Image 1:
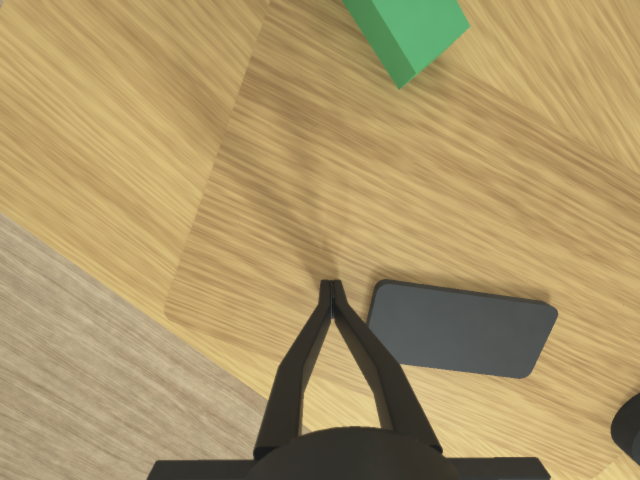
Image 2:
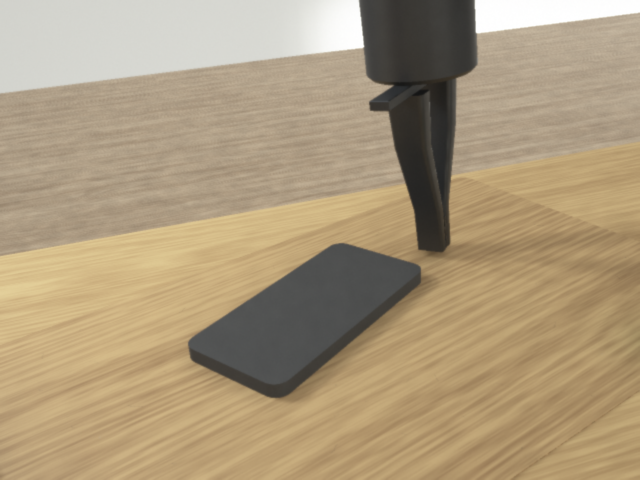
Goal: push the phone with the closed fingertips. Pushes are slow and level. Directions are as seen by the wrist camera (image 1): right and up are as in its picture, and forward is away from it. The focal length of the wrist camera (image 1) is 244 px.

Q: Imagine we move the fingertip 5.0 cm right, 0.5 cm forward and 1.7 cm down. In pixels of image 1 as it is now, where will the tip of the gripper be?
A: (392, 310)

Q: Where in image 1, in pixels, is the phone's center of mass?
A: (455, 330)

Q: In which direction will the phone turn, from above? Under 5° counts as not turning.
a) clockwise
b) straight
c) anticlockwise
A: b

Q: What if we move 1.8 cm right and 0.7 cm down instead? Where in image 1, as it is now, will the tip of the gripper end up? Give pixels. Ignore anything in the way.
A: (353, 298)
